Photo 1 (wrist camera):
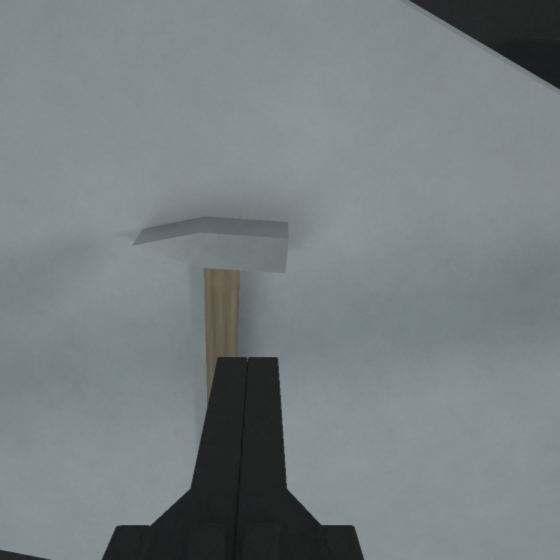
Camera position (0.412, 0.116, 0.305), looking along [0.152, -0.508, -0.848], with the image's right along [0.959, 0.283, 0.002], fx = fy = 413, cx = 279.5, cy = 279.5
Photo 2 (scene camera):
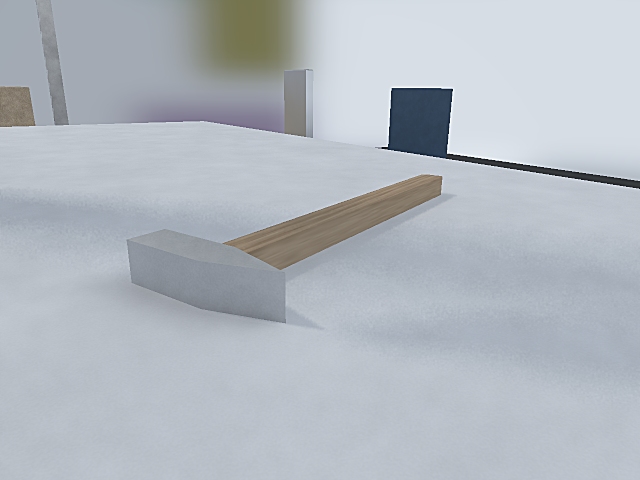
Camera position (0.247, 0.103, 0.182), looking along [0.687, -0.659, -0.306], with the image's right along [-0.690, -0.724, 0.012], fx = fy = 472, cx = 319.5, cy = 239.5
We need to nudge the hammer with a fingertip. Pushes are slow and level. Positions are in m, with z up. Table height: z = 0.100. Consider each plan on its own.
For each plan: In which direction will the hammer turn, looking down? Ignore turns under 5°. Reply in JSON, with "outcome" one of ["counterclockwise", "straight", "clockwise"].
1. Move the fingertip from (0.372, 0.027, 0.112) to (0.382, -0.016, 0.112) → {"outcome": "counterclockwise"}
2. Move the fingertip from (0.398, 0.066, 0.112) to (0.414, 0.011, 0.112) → {"outcome": "straight"}
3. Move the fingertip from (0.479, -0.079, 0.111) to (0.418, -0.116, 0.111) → {"outcome": "clockwise"}
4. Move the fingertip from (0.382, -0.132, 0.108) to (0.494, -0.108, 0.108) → {"outcome": "counterclockwise"}
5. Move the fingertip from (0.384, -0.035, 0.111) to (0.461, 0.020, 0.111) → {"outcome": "counterclockwise"}
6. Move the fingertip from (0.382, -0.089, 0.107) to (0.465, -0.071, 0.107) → {"outcome": "counterclockwise"}
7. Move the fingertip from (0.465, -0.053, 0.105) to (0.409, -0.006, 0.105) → {"outcome": "clockwise"}
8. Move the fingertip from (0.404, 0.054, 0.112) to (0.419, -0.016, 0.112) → {"outcome": "straight"}
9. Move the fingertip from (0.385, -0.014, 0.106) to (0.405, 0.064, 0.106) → {"outcome": "clockwise"}
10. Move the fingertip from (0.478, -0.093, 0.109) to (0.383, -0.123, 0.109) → {"outcome": "clockwise"}
